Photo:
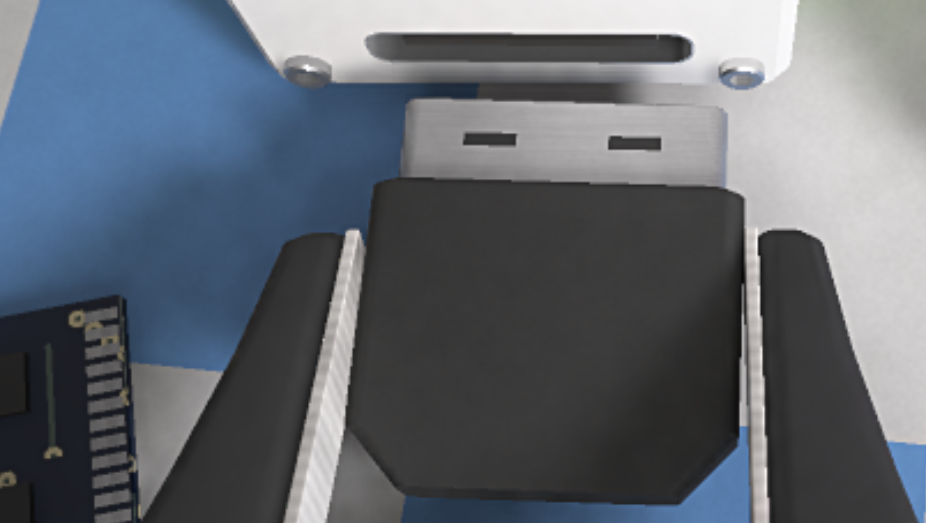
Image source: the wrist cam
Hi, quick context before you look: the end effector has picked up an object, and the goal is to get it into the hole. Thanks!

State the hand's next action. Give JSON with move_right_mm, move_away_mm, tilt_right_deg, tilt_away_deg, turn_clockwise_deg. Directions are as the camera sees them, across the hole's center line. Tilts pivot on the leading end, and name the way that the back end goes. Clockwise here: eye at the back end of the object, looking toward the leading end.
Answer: {"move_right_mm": -4.4, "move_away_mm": -0.7, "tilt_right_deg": 2, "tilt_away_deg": -1, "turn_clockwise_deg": 0}

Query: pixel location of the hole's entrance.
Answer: (530, 48)

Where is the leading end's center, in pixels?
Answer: (568, 112)

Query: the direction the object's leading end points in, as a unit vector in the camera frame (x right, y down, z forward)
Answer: [0.04, -0.95, 0.31]

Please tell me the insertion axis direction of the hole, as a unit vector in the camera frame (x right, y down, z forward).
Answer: [0.01, -0.95, 0.32]

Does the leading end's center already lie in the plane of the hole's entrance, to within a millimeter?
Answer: no

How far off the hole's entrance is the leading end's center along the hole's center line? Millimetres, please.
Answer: 7.0 mm

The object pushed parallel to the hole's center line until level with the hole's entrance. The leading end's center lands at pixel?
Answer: (570, 54)
